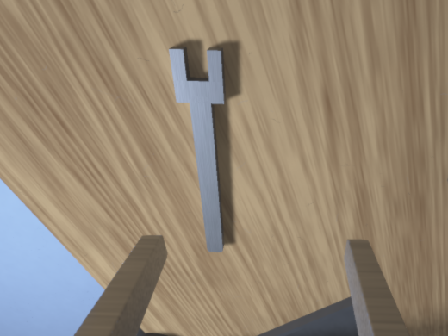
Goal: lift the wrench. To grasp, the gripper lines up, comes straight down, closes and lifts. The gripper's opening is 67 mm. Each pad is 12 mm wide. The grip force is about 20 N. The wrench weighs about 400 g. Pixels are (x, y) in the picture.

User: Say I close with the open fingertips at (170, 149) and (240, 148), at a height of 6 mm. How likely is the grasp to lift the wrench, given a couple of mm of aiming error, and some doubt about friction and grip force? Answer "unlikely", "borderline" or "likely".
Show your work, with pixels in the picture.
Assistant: Way in: clear.
The fingers overlap it by 5 mm from their tips.
Width at the pads: 18 mm
Once gripped, the pads press on it head-on.
Weight: about 400 g
Center of mass: (207, 159), 12 mm horizontally from the middle of where it's gripped
The pads can hold that.
Answer: likely
